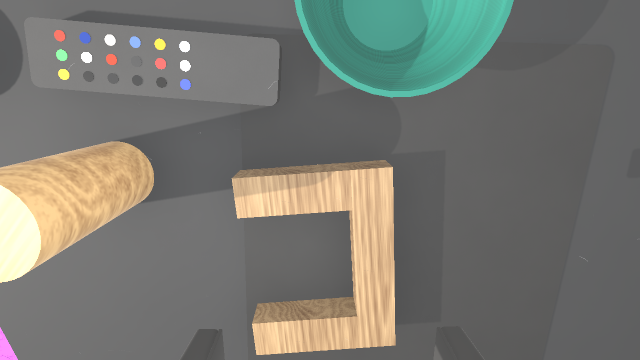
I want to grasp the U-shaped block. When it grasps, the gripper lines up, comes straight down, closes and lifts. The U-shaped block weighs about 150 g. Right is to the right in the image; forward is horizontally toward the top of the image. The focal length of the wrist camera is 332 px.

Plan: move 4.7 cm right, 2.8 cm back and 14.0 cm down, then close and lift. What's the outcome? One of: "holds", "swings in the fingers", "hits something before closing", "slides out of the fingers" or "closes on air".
holds

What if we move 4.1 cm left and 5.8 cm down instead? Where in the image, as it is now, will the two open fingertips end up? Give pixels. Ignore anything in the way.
[176, 271] and [323, 269]
